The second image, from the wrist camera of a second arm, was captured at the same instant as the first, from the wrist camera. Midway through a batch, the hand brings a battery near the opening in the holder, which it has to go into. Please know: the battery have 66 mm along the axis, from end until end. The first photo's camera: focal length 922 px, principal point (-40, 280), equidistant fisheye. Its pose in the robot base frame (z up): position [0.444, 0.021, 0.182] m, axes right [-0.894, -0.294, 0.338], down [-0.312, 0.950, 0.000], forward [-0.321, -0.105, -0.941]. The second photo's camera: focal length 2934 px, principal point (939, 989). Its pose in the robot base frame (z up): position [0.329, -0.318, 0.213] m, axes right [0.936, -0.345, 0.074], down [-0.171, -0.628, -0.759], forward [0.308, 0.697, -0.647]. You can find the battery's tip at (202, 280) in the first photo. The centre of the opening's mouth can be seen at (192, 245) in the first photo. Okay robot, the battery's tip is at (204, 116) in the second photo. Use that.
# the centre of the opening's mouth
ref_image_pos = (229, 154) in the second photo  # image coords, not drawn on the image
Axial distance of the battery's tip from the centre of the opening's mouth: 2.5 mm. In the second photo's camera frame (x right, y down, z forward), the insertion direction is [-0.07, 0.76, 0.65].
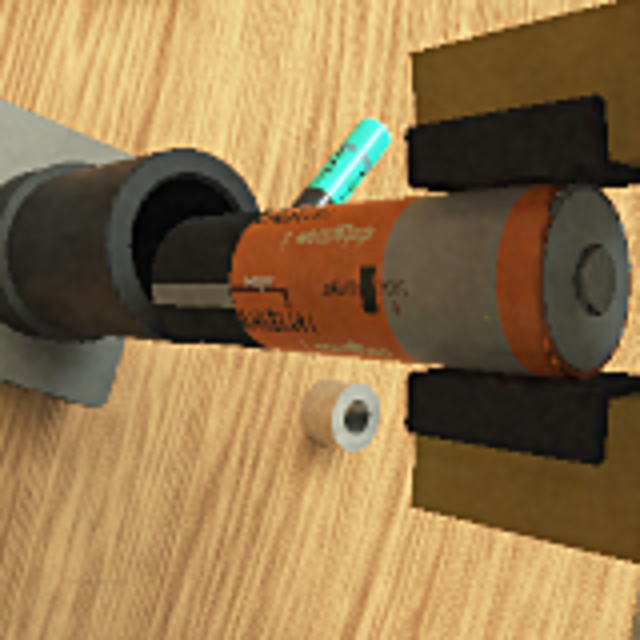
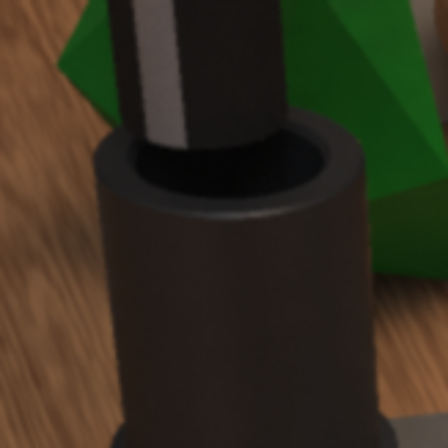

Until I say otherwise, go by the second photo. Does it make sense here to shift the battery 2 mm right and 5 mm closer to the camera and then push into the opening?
Yes. It's already straight, so go ahead.
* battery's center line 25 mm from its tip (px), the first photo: (315, 280)
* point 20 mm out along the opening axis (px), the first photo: (277, 240)
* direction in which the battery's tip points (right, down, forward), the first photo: [-0.34, 0.00, 0.94]
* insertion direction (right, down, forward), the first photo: [-0.34, 0.00, 0.94]
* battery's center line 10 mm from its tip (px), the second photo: (196, 28)
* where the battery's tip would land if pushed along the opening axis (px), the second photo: (206, 137)
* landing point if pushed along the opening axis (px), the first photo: (192, 280)
